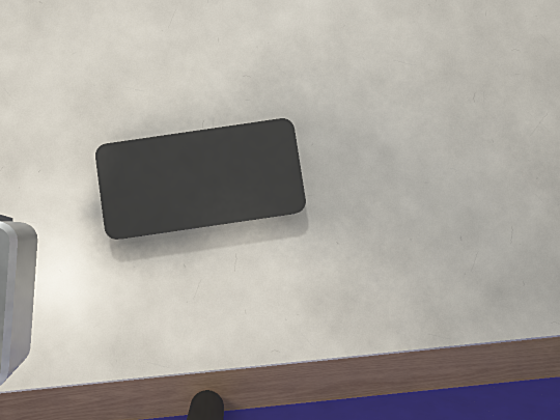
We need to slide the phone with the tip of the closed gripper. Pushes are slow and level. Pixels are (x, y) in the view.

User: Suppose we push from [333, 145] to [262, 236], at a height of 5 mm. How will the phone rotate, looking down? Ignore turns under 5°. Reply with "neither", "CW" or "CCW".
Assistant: CW

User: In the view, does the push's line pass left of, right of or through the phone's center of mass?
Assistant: Right of it
